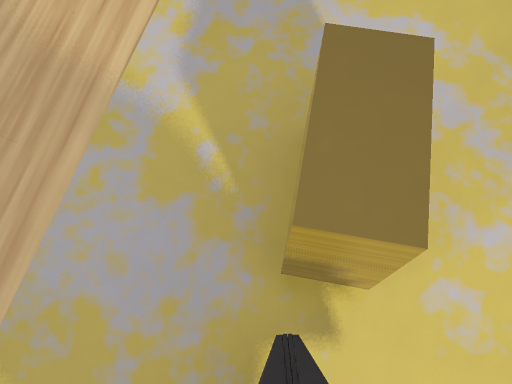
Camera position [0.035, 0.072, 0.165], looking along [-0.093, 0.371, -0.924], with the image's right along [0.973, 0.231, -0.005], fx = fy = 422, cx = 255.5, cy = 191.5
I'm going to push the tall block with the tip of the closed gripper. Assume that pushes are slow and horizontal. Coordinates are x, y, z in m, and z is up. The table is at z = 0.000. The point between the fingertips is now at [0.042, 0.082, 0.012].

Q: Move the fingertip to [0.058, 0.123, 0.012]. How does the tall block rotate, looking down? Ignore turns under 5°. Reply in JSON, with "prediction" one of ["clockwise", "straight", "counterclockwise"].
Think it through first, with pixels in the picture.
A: The push goes from [287, 341] to [350, 239].
In the picture, it goes mostly up.
The center of mass is at [349, 169]. Projected to the push's height, it's at [339, 189].
The push's line passes right of the center of mass.
Pushing up, right of the center of mass, turns it counterclockwise.
Answer: {"prediction": "counterclockwise"}

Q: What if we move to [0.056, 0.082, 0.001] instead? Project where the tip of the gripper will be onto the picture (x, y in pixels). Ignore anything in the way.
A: [323, 352]
